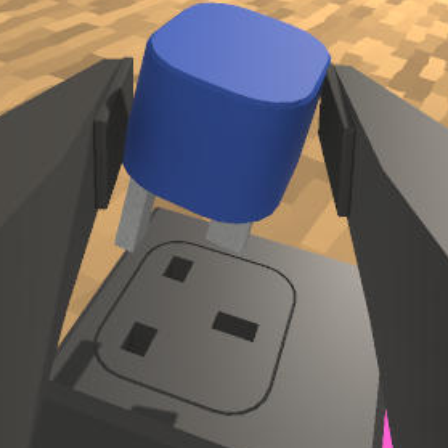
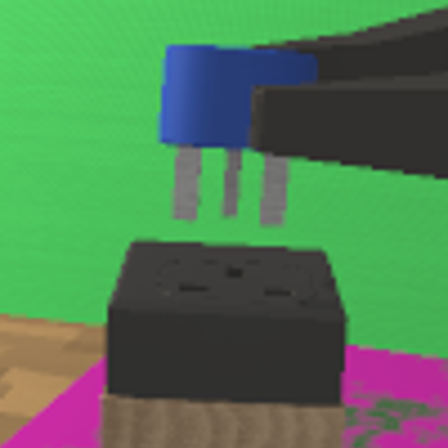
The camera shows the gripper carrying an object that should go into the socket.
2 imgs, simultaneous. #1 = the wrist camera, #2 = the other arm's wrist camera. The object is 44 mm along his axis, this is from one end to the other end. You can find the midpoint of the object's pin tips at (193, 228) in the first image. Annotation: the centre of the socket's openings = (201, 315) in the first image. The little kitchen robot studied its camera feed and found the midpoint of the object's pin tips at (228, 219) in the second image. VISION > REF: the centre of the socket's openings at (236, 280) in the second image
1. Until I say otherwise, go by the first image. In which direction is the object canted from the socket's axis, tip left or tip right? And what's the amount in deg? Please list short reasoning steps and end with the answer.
Tip at (193, 228)
30 mm back along its center line: (227, 107)
If it were straight, that would be at (209, 100)
The difference has a component of 19.0 px right
At about 5.04 px/mm, that's 19.0 / 5.04 = 3.8 mm
Its upper end leans asin(3.8 / 30) = 7° that way, so its tip points left
Answer: 7 degrees left

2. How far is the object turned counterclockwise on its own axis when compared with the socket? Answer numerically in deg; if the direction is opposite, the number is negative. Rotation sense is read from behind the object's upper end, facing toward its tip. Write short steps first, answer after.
Across its tip, its midline runs from (144, 206) to (243, 251)
Matched to the socket, that would run from (144, 207) to (243, 250)
So it's rolled about 2° clockwise
Answer: -2

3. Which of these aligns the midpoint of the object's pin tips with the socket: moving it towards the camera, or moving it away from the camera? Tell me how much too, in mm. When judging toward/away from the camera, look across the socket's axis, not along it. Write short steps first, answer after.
The first image: tip at (193, 228), socket at (201, 315)
The second image: tip at (228, 219), socket at (236, 280)
Let g be the gap along the axis, d the offset away from the first image's camera, and s the offset to the right in the first image
s ≈ -4.2 mm
In the first image it looks 15.9 mm out along the axis: 0.73 g + 0.68 d + 0.01 s = 15.9
In the second image it looks -2.9 mm across the axis (right is positive): -0.96 d - 0.26 s = -2.9
Solving: g = 18.0 mm, d = 4.2 mm
Answer: 4.2 mm towards
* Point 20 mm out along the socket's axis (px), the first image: (212, 235)
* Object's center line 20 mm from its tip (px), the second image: (234, 142)
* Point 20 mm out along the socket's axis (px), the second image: (240, 207)
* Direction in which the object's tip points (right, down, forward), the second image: [-0.09, 0.98, 0.20]
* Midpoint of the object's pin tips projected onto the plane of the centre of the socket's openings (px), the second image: (225, 285)
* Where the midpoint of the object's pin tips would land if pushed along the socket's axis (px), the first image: (184, 298)
